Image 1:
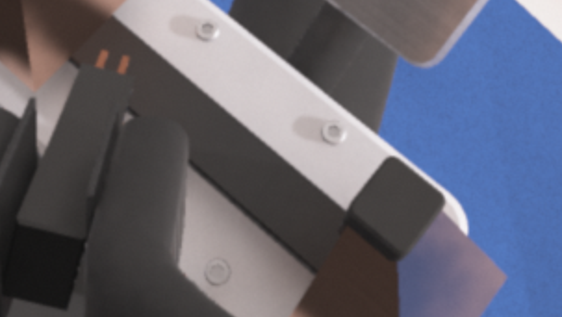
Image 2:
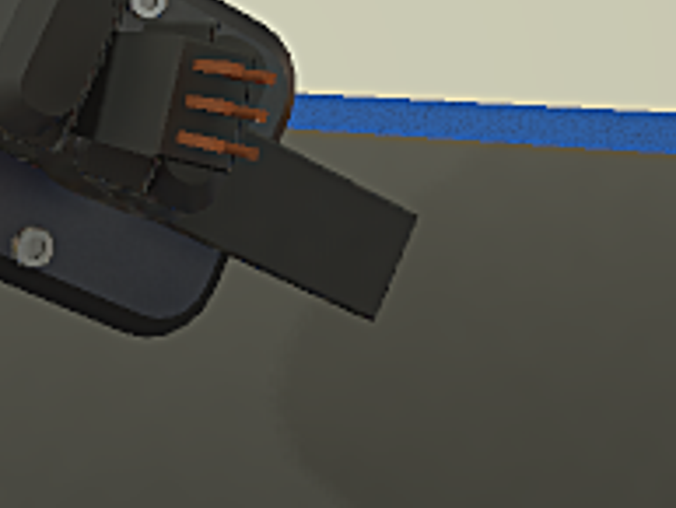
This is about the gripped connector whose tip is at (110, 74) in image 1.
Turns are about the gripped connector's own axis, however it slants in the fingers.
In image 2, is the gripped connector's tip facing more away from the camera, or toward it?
toward
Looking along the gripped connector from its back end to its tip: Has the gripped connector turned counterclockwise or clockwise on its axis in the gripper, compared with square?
clockwise
